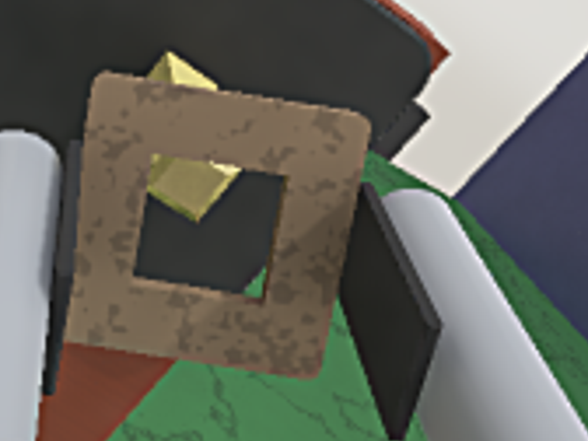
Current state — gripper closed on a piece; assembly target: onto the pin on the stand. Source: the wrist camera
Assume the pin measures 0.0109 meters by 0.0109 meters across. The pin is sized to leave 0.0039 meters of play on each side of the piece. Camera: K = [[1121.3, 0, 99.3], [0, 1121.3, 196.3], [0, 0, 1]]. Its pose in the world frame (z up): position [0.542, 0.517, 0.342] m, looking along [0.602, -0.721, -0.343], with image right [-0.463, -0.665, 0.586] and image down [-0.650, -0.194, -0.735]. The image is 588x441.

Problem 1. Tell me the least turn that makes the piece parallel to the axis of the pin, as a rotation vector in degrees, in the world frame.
[-6, -8, 10]
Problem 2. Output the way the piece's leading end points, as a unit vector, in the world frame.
[0.70, -0.69, -0.17]
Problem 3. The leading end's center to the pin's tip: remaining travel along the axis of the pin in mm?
7.3 mm
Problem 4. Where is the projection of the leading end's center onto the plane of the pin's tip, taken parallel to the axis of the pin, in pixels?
[202, 201]
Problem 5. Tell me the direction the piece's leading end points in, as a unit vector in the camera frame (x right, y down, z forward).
[0.04, -0.20, 0.98]
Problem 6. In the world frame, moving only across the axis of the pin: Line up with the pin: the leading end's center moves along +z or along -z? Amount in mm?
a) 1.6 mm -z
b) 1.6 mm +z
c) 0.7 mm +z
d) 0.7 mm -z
b
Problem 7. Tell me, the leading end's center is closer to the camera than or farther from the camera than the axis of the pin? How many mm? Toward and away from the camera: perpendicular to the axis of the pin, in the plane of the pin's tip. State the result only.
Farther, 3.7 mm
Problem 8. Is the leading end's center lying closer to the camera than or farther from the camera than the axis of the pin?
Farther
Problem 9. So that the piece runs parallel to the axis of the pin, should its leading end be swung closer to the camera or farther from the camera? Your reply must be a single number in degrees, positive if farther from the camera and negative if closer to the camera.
-14
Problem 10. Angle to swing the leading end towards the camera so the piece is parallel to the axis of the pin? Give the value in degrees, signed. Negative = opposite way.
14
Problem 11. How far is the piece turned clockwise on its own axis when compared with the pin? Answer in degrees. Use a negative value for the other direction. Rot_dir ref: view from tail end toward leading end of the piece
-27
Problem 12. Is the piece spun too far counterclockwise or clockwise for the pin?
Counterclockwise
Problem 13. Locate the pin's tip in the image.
[190, 181]
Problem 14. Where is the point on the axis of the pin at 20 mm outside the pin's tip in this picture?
[202, 244]
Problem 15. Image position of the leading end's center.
[207, 224]
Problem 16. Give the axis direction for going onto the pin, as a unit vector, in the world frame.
[0.83, -0.56, 0.00]
